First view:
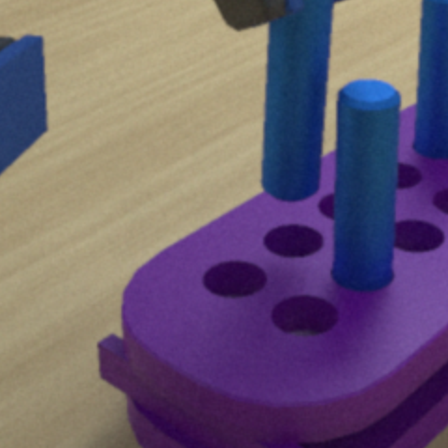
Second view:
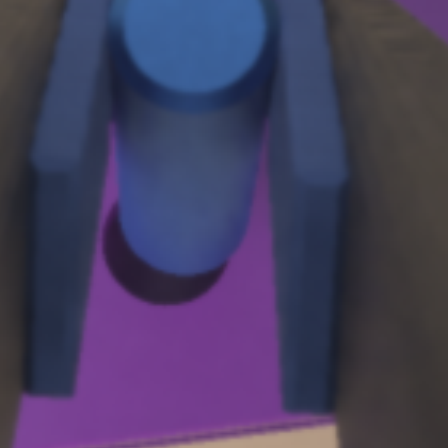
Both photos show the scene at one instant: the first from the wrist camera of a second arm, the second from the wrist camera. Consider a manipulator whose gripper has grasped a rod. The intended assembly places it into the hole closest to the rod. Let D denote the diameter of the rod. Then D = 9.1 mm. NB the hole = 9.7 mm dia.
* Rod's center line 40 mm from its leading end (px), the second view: (193, 45)
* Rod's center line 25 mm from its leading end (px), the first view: (299, 43)
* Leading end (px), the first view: (290, 188)
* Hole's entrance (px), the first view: (293, 240)
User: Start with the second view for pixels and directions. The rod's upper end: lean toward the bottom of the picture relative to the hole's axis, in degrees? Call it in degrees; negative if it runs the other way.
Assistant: -5
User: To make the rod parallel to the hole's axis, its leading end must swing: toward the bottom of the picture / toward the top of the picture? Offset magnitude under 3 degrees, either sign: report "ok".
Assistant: Up
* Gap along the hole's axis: 10.3 mm
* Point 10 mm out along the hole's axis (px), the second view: (166, 222)
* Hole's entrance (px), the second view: (166, 241)
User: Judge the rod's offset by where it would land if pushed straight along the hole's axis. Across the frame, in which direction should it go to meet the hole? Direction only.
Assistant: left
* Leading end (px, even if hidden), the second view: (184, 214)
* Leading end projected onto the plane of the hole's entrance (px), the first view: (289, 245)
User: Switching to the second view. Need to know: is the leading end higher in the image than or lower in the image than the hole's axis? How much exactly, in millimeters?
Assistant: Higher, 0.5 mm
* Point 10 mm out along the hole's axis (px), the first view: (294, 185)
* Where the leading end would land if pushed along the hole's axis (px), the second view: (183, 234)
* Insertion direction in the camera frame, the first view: [-0.01, 0.91, 0.41]
